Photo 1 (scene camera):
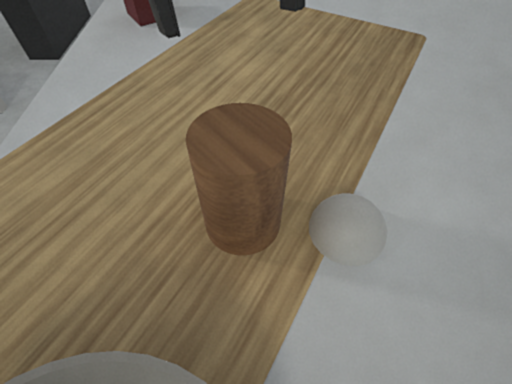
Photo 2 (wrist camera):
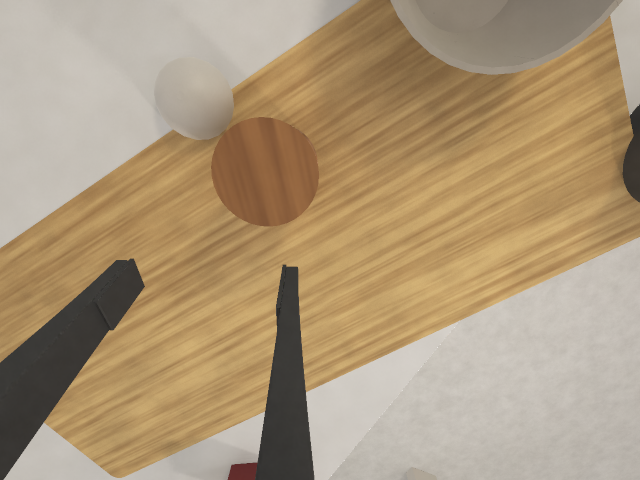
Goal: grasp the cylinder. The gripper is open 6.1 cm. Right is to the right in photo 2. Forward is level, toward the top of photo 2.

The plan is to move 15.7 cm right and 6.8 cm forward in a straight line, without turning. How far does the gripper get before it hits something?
All the way
